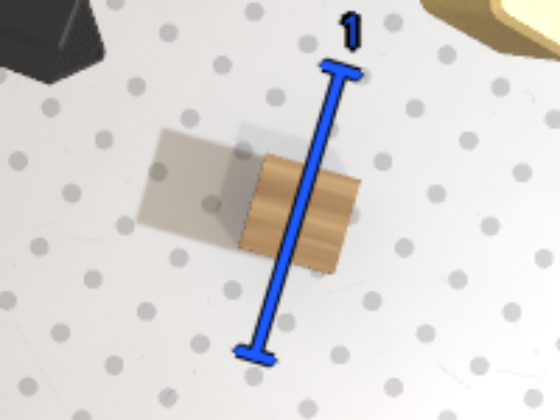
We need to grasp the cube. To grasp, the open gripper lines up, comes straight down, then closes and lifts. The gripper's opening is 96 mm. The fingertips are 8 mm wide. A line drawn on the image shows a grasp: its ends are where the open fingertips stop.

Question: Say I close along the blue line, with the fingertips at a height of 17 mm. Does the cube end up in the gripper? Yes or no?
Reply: Yes
